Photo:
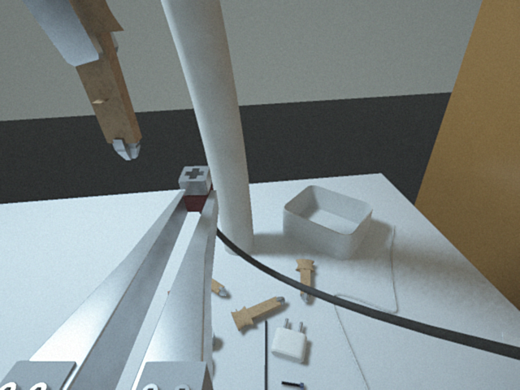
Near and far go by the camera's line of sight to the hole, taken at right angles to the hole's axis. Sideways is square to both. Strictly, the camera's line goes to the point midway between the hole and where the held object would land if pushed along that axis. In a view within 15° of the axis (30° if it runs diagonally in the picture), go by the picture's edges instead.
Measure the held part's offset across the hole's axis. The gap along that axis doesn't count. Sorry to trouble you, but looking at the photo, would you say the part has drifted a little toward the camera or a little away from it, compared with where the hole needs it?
toward
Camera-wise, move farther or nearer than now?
Farther
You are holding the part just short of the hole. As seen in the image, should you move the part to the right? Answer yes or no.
Yes
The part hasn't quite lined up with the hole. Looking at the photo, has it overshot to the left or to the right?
It has overshot to the left.
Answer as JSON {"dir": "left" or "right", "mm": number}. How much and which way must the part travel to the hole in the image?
{"dir": "right", "mm": 29.0}
